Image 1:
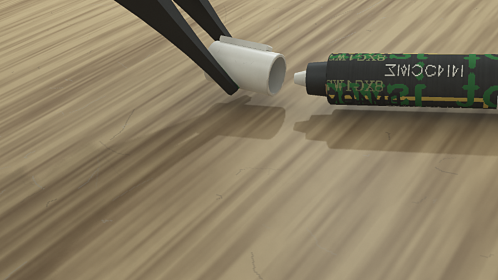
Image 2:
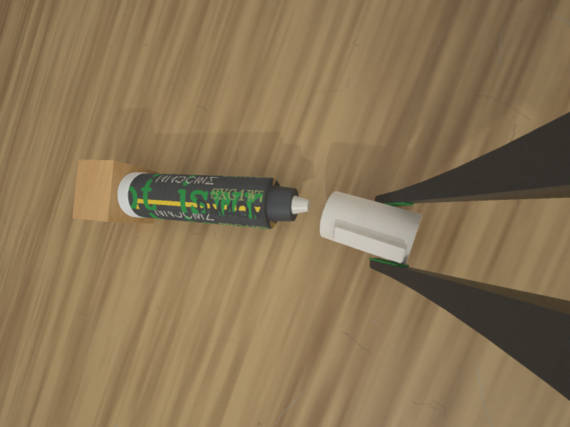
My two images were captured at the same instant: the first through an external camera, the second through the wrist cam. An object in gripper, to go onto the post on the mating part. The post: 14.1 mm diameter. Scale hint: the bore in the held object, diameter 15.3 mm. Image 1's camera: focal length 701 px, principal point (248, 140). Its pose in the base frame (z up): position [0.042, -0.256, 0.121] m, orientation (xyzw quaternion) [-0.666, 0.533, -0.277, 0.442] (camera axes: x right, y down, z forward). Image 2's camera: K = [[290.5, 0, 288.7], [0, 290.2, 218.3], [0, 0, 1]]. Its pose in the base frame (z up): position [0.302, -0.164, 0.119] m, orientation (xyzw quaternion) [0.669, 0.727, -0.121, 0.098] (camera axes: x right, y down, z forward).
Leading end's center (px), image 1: (277, 75)
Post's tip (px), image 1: (295, 78)
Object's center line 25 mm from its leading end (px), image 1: (224, 63)
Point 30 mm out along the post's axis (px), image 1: (223, 77)
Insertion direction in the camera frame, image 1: [0.96, 0.04, -0.29]
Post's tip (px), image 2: (308, 205)
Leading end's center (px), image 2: (329, 214)
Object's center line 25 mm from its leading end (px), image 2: (399, 235)
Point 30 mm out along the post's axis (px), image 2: (393, 211)
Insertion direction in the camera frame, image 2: [-0.95, -0.08, 0.31]
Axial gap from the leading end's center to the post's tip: 8 mm
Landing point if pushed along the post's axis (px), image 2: (308, 212)
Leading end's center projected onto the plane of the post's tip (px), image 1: (296, 75)
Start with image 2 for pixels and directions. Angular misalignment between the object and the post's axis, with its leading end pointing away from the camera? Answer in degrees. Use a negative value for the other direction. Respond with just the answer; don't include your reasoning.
7
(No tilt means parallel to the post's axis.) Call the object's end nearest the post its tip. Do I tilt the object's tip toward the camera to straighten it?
Yes.
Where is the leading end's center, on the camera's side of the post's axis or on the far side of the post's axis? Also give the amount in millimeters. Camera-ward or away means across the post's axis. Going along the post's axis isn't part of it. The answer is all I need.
0 mm
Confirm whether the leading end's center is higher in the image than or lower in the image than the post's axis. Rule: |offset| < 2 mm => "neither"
Lower
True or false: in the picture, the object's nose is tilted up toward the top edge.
True
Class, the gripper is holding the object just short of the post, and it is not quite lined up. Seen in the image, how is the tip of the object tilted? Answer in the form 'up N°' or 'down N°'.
up 12°
